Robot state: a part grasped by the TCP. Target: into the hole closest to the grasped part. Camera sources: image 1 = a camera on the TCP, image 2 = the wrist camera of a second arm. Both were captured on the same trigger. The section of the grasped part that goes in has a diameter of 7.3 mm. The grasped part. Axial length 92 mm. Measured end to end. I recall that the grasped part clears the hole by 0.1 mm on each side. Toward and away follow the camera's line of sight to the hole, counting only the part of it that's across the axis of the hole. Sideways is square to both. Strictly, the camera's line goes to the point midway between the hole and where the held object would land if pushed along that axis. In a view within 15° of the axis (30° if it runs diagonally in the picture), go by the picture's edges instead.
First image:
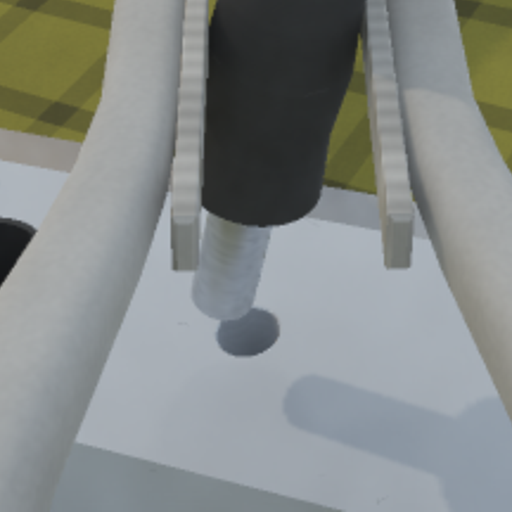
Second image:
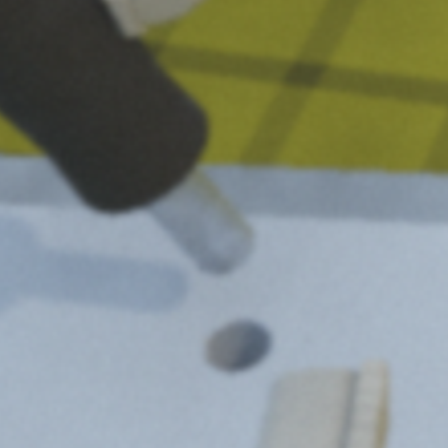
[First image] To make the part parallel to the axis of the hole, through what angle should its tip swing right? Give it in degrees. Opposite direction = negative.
18
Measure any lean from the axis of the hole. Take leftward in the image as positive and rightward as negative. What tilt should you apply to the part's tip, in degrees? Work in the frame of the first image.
-18°
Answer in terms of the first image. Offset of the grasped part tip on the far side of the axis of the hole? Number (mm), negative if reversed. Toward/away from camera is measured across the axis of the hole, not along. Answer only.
-5
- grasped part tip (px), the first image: (221, 297)
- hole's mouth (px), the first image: (248, 331)
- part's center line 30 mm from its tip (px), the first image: (271, 85)
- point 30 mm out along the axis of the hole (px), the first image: (213, 132)
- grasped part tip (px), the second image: (227, 249)
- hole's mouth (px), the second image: (237, 345)
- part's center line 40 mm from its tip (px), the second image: (19, 16)
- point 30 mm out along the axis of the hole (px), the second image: (179, 158)
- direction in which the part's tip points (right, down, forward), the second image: [0.33, 0.61, 0.72]
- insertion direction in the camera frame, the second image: [0.04, 0.71, 0.70]
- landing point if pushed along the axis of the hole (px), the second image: (246, 310)
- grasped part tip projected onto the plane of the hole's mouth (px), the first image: (233, 364)
